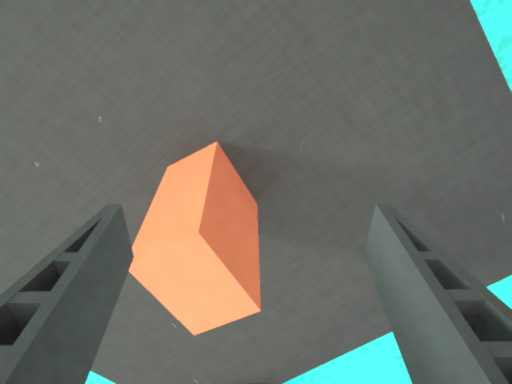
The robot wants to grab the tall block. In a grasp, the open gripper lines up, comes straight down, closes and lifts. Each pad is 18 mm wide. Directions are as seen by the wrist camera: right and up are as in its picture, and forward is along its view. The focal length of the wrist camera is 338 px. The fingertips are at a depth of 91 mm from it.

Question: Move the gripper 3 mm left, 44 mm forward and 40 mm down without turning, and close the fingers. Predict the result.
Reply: The fingers miss it, and close on air.

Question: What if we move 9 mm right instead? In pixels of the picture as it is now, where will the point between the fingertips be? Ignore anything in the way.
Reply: (282, 231)

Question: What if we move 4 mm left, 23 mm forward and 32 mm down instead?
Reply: (238, 318)

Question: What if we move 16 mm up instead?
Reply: (249, 170)
